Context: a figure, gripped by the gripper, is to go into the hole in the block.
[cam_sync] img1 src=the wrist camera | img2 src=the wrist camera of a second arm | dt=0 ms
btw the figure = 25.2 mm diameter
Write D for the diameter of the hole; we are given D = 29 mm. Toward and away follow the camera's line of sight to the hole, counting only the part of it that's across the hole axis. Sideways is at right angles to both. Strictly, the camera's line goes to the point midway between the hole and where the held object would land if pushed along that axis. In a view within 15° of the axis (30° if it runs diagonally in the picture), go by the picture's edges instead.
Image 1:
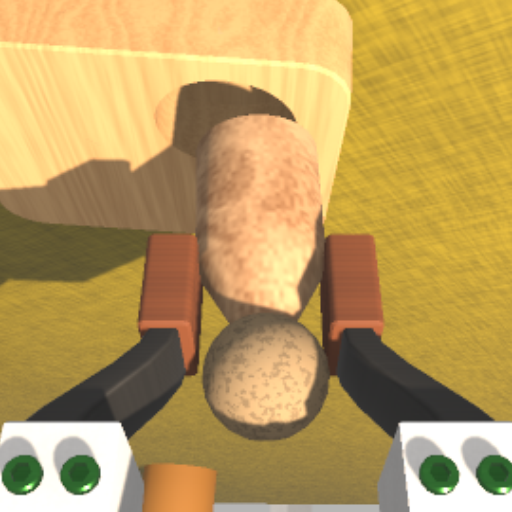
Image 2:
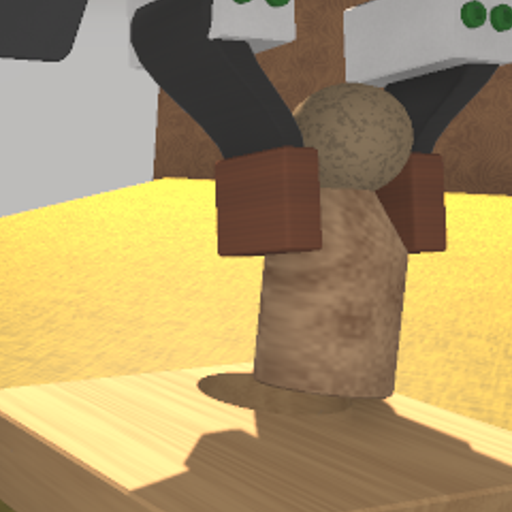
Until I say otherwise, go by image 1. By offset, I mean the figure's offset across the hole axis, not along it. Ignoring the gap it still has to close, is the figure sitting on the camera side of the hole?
No

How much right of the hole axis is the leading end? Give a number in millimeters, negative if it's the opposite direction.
7

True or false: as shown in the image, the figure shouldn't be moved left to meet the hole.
False

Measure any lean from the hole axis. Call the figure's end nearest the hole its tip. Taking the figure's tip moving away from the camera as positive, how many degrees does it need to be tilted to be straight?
-6°

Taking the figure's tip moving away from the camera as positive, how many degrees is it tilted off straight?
6°

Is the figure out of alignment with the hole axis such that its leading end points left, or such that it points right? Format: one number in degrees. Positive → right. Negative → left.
-5

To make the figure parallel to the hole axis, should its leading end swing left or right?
right
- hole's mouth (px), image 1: (226, 126)
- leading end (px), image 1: (256, 153)
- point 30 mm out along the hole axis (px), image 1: (212, 260)
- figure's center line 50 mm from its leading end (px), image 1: (265, 378)
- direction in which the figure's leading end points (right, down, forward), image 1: [-0.04, -0.89, 0.46]
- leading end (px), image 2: (320, 387)
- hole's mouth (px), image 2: (272, 392)
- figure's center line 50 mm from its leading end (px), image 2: (346, 138)
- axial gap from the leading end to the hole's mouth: 2 mm
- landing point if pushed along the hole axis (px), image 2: (319, 397)
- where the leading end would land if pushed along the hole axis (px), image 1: (257, 144)

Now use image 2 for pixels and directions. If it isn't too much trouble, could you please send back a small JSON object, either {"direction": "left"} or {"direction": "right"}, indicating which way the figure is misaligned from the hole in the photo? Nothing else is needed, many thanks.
{"direction": "right"}

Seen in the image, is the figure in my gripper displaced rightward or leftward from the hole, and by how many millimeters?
Rightward, 9 mm

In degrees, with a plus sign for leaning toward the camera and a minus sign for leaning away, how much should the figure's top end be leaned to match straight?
+8°

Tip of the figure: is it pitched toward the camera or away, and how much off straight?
Toward, 8°
